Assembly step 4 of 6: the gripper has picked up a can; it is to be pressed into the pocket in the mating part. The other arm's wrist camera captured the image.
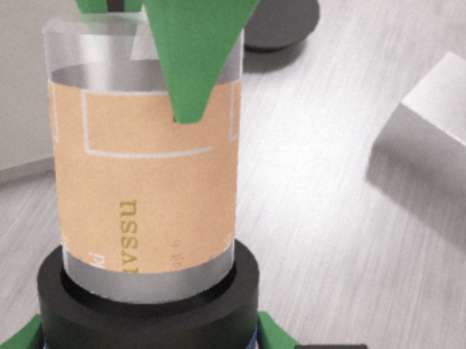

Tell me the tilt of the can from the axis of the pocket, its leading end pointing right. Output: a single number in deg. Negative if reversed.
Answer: -1

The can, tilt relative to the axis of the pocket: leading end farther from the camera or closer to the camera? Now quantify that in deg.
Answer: 0°

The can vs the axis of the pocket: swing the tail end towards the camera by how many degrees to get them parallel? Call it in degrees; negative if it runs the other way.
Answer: 0

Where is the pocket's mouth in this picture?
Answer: [148, 265]

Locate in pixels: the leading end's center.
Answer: [149, 259]

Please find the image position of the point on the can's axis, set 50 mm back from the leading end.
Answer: [145, 77]

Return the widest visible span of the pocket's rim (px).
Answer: 177 px

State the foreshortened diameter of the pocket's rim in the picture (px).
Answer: 90 px

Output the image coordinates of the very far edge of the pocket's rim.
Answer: [147, 227]

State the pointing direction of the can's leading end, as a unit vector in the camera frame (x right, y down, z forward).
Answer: [0.00, 0.93, 0.36]

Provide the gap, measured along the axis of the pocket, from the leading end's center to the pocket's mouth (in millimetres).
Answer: 2.1 mm

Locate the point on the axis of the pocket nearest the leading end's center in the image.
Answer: [148, 259]

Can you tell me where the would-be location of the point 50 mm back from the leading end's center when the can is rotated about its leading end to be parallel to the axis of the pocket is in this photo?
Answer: [143, 77]

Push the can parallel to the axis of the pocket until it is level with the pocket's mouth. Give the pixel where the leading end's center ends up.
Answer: [149, 266]

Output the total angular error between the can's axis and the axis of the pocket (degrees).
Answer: 1°
